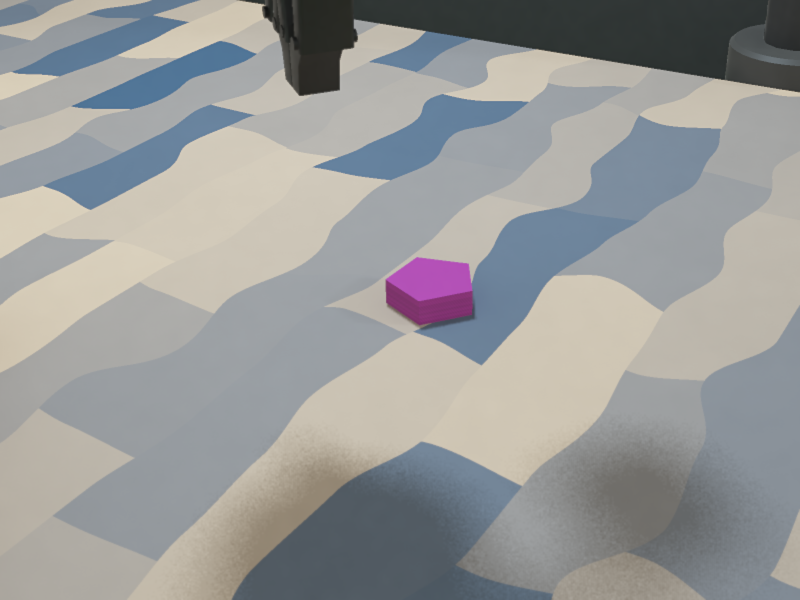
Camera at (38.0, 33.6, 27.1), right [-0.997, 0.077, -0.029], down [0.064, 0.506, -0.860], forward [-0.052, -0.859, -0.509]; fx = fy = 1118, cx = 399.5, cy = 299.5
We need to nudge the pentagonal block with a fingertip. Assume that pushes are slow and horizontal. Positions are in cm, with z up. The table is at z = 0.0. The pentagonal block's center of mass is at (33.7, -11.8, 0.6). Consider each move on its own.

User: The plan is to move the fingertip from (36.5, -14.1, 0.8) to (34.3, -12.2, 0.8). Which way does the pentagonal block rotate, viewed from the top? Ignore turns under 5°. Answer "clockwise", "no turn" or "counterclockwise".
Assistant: no turn

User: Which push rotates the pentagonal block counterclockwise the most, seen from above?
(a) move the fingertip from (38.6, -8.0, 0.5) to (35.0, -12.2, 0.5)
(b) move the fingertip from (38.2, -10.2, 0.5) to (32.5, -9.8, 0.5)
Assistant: (b)

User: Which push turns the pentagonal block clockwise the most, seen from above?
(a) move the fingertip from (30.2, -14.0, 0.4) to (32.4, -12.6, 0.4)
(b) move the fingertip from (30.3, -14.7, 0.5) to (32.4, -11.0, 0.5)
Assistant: (b)

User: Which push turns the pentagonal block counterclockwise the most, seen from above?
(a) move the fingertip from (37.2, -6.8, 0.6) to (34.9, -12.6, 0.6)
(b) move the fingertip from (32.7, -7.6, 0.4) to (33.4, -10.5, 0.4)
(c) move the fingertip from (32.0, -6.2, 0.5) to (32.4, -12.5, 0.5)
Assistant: (c)
